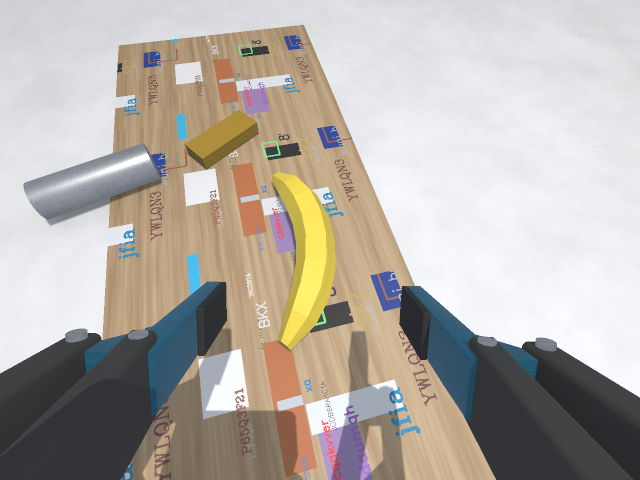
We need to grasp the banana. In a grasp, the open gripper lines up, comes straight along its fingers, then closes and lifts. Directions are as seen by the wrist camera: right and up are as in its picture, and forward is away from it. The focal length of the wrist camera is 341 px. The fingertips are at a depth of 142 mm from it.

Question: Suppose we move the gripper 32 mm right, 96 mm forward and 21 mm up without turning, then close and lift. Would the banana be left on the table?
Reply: Yes

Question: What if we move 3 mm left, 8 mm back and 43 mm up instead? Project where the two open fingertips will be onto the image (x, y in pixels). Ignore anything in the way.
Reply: [214, 194] and [397, 199]

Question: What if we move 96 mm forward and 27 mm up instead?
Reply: [264, 238] and [367, 240]
